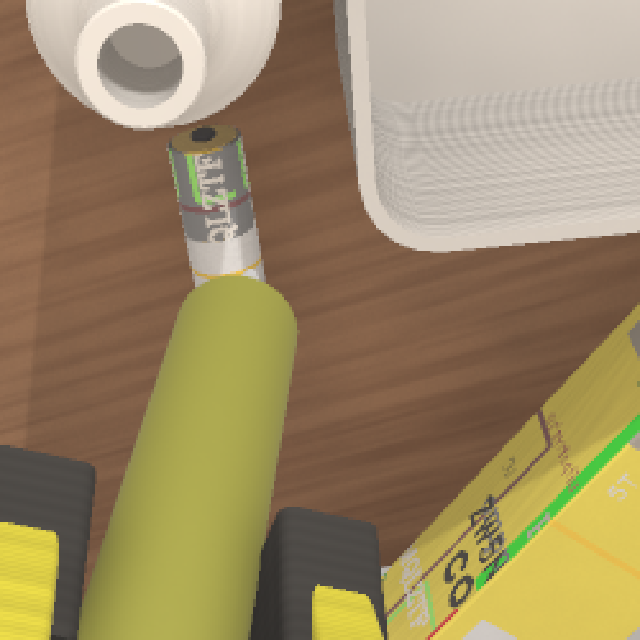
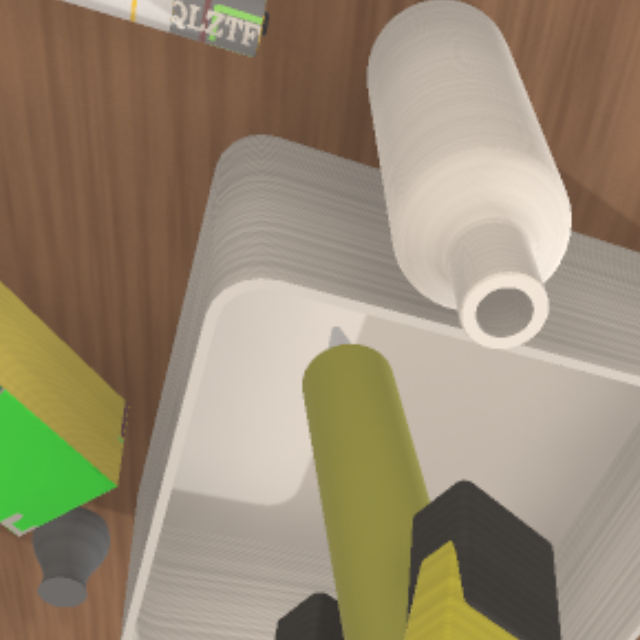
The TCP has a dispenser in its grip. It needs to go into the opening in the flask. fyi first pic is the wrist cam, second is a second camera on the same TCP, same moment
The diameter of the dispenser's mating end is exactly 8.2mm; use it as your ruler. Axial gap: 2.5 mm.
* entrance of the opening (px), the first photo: (140, 66)
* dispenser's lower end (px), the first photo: (250, 274)
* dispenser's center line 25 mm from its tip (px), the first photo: (228, 365)
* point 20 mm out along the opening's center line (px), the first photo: (128, 126)
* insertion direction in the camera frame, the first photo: [0.00, -0.58, 0.82]
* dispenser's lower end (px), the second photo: (336, 330)
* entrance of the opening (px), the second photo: (504, 313)
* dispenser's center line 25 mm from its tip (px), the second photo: (355, 415)
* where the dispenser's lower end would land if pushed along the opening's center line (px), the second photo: (335, 321)
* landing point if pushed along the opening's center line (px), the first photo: (250, 265)
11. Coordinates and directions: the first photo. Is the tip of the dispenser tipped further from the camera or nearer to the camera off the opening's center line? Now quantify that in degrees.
further, 1°
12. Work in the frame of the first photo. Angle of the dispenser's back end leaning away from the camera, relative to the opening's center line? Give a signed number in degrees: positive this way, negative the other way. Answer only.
-1
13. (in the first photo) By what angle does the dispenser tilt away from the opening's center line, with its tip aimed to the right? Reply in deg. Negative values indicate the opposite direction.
6
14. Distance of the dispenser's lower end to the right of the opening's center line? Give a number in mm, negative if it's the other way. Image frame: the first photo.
16
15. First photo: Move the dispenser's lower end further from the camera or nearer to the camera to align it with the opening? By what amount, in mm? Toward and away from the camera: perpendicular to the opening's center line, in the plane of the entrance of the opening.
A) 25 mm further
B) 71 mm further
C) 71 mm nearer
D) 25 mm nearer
D
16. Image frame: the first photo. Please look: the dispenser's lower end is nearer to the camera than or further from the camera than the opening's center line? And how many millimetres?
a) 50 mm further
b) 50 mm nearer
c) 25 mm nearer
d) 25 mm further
d
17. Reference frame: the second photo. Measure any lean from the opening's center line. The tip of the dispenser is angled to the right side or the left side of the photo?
It is angled to the left side.
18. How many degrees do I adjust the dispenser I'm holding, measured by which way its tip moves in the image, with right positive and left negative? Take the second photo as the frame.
5°
